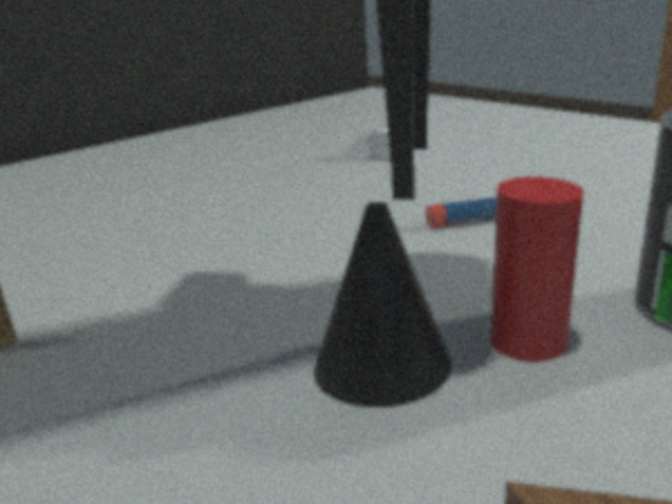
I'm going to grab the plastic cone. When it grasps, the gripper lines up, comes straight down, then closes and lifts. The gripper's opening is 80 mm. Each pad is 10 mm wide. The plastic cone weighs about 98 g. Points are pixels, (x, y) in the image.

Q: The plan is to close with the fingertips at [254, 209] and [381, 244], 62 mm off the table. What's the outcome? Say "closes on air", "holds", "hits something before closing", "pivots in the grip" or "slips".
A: hits something before closing
